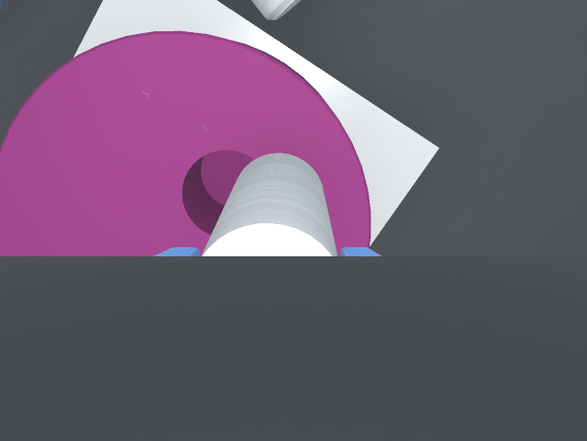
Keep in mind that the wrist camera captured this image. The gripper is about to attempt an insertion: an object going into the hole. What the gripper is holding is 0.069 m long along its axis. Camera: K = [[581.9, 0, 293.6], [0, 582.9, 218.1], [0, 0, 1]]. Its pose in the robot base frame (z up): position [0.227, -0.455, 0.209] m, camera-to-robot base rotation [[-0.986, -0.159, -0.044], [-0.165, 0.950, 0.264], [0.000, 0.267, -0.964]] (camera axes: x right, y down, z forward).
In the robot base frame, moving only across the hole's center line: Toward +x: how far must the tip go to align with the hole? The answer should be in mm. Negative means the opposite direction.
13.6

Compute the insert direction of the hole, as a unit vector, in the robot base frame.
[0.00, 0.00, -1.00]

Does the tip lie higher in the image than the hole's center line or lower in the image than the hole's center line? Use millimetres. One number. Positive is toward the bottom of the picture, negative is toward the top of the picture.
-0.4

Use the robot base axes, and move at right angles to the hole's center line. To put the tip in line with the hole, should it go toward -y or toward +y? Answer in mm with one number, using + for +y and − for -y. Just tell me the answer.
2.7

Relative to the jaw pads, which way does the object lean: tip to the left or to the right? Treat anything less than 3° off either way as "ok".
ok

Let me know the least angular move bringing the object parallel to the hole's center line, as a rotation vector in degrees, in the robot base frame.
[0, 0, 0]

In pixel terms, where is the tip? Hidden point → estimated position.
x=278, y=196

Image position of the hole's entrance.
x=227, y=195

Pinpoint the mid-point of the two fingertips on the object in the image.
x=270, y=266

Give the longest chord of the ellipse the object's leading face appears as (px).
74 px

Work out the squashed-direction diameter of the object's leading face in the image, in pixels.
72 px

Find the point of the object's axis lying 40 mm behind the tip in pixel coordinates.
x=273, y=243

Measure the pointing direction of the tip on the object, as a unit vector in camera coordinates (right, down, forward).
[0.00, -0.27, 0.96]

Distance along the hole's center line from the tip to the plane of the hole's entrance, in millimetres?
Unclear when looking along the axis: about 0 to 8 mm. A look from the side would help.

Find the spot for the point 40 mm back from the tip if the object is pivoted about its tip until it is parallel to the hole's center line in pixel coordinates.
x=273, y=243
